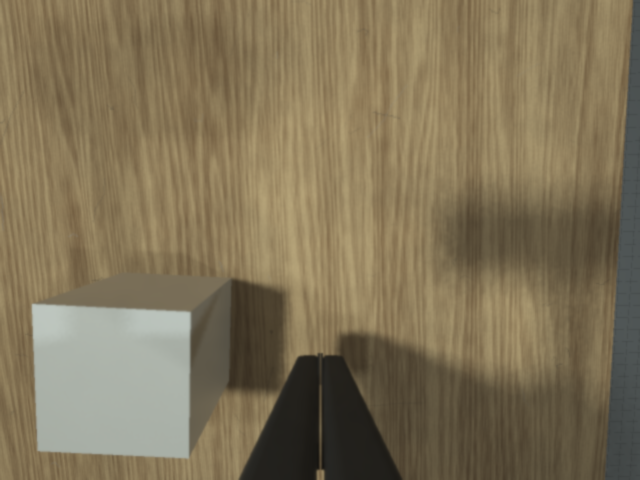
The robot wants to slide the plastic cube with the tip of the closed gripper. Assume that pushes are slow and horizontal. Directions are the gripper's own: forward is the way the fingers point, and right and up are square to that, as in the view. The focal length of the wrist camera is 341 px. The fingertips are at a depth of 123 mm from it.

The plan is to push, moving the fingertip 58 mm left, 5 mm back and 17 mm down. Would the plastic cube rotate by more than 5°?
Yes.

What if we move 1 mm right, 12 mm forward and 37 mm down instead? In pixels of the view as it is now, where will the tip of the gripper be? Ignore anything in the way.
(322, 413)

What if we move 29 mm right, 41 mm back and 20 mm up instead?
(450, 427)

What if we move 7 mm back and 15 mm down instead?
(320, 412)

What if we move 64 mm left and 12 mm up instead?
(136, 338)

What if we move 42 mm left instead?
(204, 364)
